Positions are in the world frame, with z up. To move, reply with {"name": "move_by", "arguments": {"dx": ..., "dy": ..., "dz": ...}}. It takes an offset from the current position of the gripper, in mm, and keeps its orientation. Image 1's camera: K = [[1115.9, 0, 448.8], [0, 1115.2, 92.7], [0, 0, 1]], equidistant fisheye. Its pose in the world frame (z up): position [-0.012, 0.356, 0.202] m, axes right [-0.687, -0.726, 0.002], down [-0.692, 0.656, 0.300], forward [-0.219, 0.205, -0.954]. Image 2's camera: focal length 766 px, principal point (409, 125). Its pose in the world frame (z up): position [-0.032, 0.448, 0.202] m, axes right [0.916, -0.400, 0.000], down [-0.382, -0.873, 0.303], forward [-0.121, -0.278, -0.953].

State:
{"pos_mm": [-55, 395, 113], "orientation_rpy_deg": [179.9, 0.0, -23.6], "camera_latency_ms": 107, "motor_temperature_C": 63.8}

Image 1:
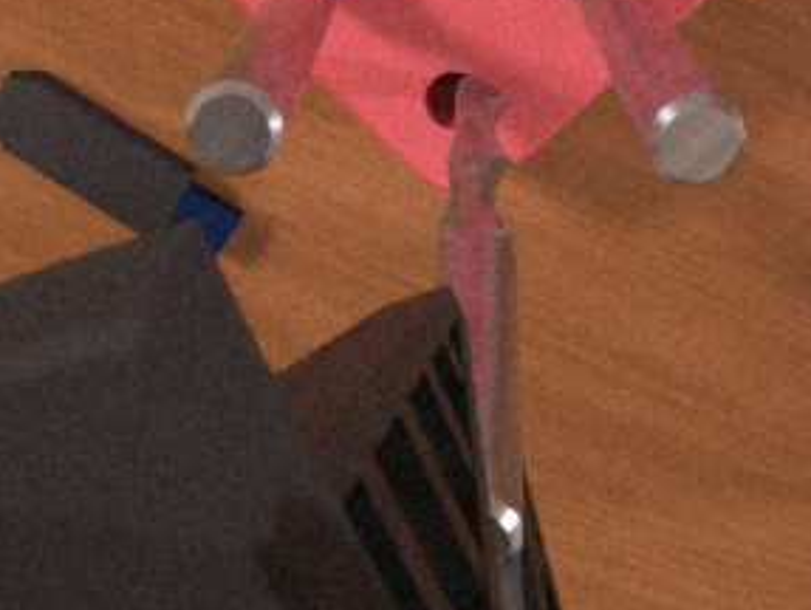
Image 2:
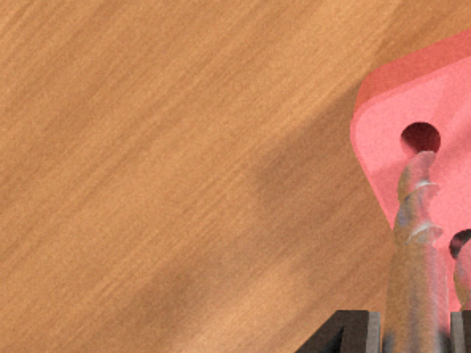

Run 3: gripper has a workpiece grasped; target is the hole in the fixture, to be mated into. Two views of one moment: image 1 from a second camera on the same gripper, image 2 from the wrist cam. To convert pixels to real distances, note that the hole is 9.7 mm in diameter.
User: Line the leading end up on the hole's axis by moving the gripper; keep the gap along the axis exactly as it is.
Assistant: {"name": "move_by", "arguments": {"dx": 2, "dy": 5, "dz": 0}}

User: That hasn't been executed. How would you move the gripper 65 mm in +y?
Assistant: {"name": "move_by", "arguments": {"dx": 0, "dy": 65, "dz": 0}}
